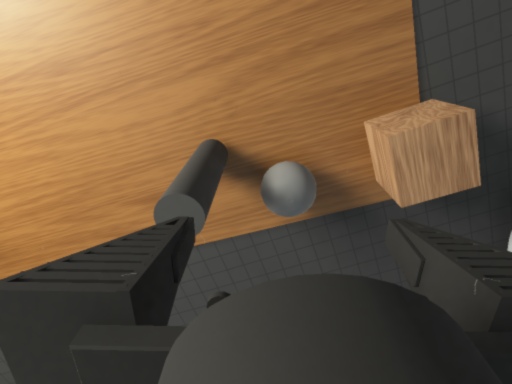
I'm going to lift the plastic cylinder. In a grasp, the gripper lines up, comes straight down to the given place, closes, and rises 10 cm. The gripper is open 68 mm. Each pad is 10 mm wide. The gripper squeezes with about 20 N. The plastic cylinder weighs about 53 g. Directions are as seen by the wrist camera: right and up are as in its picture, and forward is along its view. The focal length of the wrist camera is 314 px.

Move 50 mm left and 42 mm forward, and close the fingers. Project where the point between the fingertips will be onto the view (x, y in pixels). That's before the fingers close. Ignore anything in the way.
[178, 218]

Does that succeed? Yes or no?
No

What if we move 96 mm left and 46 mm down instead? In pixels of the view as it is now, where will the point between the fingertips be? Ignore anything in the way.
[21, 357]

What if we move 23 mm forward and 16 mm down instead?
[284, 260]
